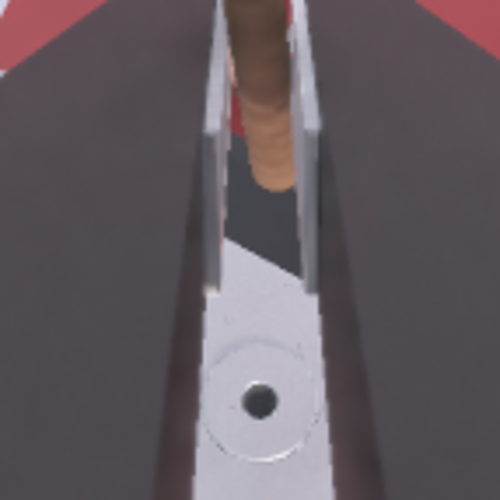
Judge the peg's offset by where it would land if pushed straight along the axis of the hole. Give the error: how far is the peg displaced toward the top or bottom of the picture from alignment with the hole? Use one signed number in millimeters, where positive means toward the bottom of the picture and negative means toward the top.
+2 mm
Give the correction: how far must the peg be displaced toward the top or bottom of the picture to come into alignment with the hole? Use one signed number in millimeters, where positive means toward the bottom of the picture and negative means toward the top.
-2 mm
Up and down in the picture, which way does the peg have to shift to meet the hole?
Up
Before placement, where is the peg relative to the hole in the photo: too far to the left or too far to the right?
It's too far to the right.
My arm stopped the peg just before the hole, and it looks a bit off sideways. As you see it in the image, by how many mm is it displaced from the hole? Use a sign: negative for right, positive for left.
-1 mm
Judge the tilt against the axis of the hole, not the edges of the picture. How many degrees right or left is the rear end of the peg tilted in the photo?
4° left.
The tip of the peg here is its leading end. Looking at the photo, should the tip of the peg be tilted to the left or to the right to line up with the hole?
To the left.
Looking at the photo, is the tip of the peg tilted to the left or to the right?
To the right.
